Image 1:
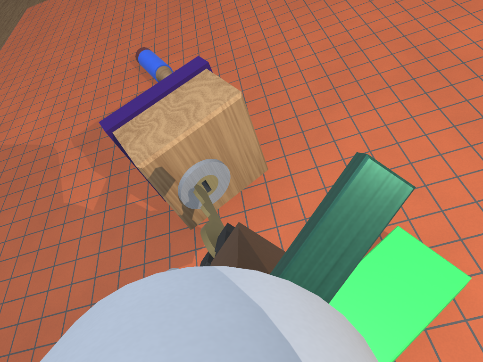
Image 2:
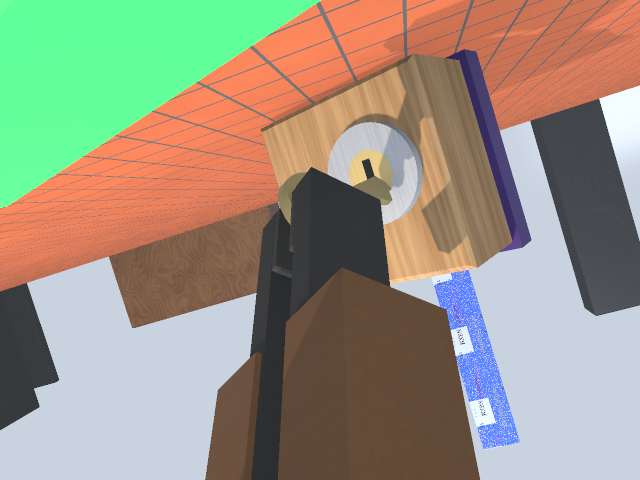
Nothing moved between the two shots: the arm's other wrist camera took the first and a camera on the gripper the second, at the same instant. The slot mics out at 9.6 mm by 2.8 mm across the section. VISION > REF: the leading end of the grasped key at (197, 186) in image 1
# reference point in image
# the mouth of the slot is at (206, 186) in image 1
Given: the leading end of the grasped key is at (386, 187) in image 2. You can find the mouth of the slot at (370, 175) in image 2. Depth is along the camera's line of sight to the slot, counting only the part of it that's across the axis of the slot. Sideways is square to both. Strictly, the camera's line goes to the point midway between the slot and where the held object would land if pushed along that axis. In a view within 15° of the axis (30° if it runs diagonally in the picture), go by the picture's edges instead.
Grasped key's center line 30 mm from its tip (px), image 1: (216, 225)
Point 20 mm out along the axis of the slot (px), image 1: (226, 208)
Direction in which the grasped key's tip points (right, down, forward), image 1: [-0.39, -0.60, 0.70]
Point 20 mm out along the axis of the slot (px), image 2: (332, 183)
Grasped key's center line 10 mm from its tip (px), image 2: (375, 193)
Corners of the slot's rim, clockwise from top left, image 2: (361, 160), (369, 158), (378, 189), (371, 191)
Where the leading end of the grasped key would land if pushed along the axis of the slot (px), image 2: (387, 187)
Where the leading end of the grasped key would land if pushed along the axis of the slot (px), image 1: (196, 185)
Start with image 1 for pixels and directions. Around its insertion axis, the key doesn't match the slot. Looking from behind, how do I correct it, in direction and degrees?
Clockwise by 24.8°
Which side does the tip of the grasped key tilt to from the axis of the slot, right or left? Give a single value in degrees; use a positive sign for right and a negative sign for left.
9.8
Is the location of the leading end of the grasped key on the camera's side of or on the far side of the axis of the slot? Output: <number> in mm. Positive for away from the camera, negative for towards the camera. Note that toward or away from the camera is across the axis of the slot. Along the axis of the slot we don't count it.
-5.5
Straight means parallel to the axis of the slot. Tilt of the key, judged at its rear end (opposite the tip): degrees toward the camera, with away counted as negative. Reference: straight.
5.8°
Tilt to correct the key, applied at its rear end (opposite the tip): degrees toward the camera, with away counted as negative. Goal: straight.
-5.8°
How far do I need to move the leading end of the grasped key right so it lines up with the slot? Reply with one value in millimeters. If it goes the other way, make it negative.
3.7
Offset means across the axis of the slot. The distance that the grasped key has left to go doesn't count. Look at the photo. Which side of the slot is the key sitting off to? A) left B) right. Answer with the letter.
A
